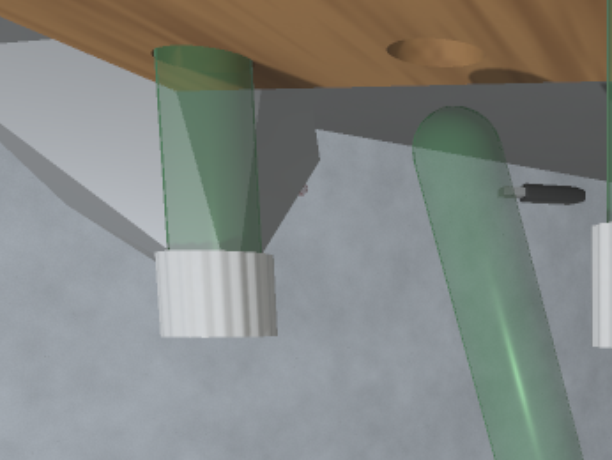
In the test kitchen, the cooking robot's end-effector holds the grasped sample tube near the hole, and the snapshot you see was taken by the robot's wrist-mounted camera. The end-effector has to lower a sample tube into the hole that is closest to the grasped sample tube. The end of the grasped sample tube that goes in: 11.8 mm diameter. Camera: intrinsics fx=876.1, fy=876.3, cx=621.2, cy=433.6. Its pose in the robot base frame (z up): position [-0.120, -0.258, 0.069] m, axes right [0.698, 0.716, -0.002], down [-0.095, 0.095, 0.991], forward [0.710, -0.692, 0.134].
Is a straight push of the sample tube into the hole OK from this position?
Not yet. Swing the sample tube's tail end 13.8 deg left and 3.1 deg away from the camera, pivoting on its tip. Shift the sample tube 1.1 mm left. Then guide it straight in.
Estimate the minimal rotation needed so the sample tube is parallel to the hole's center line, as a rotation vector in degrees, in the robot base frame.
[10, -10, 0]
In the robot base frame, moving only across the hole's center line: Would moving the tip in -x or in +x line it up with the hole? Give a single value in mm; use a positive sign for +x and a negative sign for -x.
-0.9
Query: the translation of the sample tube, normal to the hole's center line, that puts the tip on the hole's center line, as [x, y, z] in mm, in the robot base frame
[-0.9, -0.6, 0.0]
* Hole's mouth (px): x=436, y=53
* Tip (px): x=446, y=109
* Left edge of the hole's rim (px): x=386, y=50
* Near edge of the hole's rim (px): x=435, y=38
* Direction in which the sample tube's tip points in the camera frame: [-0.24, -0.96, -0.12]
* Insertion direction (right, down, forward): [0.00, -0.99, -0.13]
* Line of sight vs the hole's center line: 74.5 deg
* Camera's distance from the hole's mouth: 12.6 cm
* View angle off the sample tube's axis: 75.0 deg
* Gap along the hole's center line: 6.9 mm
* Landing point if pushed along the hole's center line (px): x=444, y=53
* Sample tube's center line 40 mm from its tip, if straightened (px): x=453, y=412
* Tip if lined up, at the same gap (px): x=437, y=108
